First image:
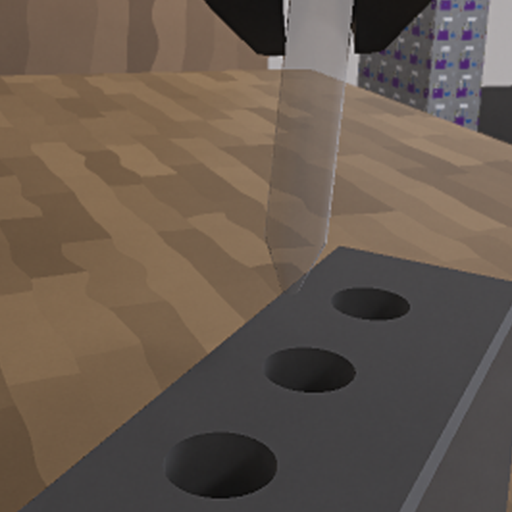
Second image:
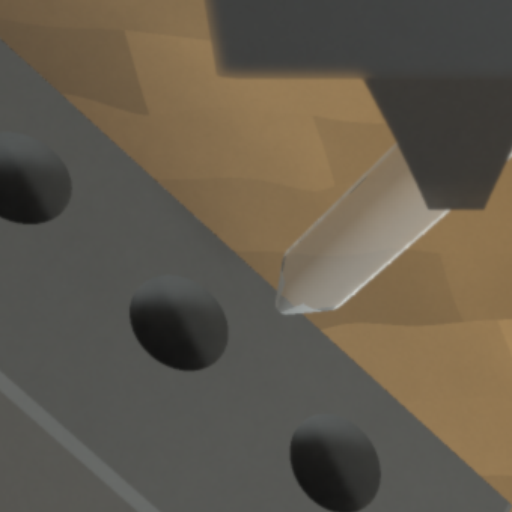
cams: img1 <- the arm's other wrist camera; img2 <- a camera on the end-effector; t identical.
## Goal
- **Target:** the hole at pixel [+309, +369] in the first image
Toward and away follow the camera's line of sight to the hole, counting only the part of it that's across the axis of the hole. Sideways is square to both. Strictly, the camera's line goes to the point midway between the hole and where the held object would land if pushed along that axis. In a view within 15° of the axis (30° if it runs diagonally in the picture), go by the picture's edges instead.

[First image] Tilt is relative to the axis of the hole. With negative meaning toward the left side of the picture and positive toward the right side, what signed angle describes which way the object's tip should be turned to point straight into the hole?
+3°
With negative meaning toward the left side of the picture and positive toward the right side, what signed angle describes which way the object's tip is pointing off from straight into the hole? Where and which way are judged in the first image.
-3°
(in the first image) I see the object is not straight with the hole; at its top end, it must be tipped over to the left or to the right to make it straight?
It must be tipped to the left.
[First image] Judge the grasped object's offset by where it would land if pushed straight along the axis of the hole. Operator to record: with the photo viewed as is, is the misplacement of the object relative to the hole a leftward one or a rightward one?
Leftward
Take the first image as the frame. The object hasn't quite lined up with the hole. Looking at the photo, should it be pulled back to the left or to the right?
It should be pulled back to the right.
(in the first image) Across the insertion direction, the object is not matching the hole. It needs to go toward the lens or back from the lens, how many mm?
Toward the lens, 8.8 mm.
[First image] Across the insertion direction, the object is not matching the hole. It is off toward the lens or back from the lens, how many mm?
Back from the lens, 8.8 mm.
